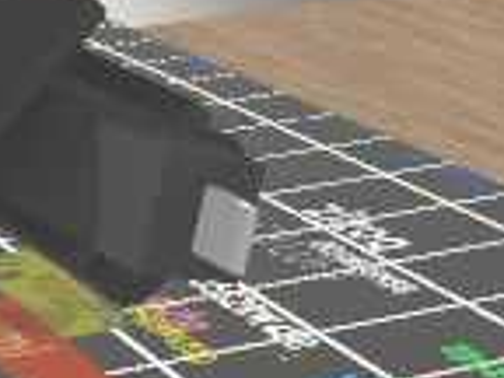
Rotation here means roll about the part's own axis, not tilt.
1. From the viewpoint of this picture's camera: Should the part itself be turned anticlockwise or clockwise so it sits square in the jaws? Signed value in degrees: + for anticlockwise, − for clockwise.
-30.7

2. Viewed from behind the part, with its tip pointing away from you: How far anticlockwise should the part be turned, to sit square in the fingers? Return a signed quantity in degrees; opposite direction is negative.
30.7

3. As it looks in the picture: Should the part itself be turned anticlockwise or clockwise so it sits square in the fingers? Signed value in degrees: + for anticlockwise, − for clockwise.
-30.7

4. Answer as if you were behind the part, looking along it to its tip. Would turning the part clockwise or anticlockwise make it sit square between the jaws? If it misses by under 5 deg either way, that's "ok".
anticlockwise
